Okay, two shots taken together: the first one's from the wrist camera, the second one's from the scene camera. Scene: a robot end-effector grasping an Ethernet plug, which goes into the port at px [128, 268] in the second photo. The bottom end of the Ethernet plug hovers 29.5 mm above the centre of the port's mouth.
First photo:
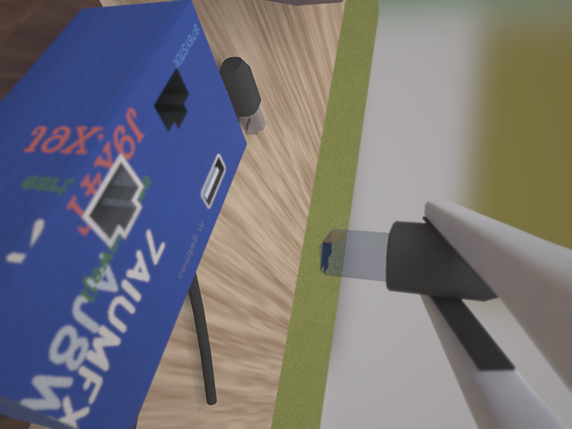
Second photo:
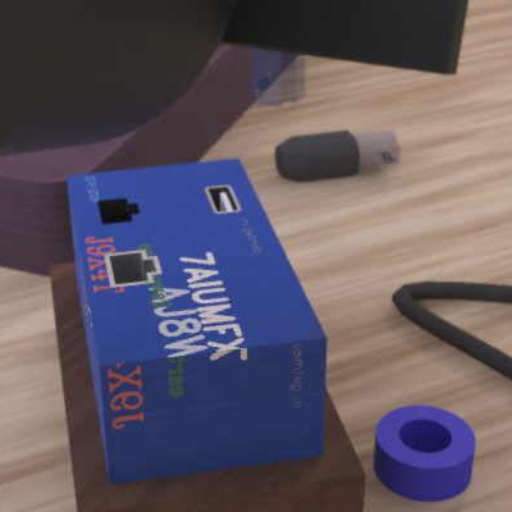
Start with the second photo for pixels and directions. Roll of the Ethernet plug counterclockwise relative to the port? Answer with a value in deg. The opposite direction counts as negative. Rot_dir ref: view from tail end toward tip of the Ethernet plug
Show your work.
Across its tip, its midline runs from (258, 93) to (296, 98)
Matched to the port, that would run from (257, 98) to (297, 93)
So it's rolled about 37° clockwise
=> -37

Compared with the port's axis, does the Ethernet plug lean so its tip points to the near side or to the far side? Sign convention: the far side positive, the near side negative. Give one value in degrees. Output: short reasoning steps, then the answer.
If it were straight, the Ethernet plug would be seen about 68° from end-on
It's seen about 67° from end-on
Its tail end leans 68 - 67 = 1° to the near side, so its tip points to the far side
=> +1

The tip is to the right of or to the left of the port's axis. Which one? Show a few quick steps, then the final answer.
Tip at (277, 96), port at (128, 268)
Gap along the axis ≈ 29.5 mm
Pushed straight in, it lands at (276, 214)
Its miss has a component of 149.3 px right
Scale that way ≈ 4.49 px/mm
Offset = 149.3 / 4.49 = 33.3 mm
=> right

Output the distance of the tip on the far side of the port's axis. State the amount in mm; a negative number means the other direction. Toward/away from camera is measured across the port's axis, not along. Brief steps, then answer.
The second photo: tip at (277, 96), port at (128, 268)
The first photo: tip at (326, 249), port at (115, 200)
Let g be the gap along the axis, d the offset away from the second photo's camera, and s the offset to the right in the second photo
s ≈ 33.3 mm
In the second photo it looks 35.3 mm out along the axis: 0.86 g + 0.51 d - 0.04 s = 35.3
In the first photo it looks 8.0 mm across the axis (down is positive): -0.7 d + 0.71 s = 8.0
Solving: g = 29.3 mm, d = 22.3 mm
=> +22.3
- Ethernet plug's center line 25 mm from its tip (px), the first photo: (436, 259)
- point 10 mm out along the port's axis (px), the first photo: (164, 203)
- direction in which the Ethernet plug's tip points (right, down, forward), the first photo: [-0.94, -0.06, 0.33]
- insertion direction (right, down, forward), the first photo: [-0.95, -0.07, 0.31]
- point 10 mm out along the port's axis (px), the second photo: (125, 227)
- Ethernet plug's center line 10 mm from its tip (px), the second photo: (276, 52)
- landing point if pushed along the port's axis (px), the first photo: (214, 238)

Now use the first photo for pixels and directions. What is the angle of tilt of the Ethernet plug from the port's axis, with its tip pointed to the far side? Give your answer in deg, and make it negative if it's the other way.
+1

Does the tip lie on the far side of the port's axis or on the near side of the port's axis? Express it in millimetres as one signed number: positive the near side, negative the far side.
-39.5

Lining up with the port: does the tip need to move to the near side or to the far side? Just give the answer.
near side
